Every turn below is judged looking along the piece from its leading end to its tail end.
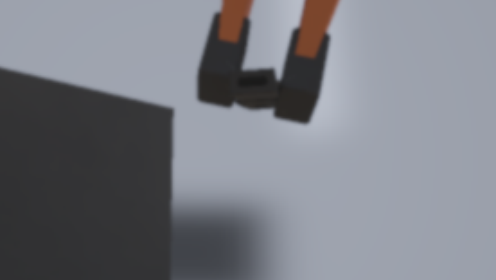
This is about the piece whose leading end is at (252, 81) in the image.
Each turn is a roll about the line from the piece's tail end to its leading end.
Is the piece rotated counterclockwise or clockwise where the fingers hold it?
Counterclockwise
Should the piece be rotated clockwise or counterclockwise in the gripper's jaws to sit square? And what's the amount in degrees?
15 degrees clockwise
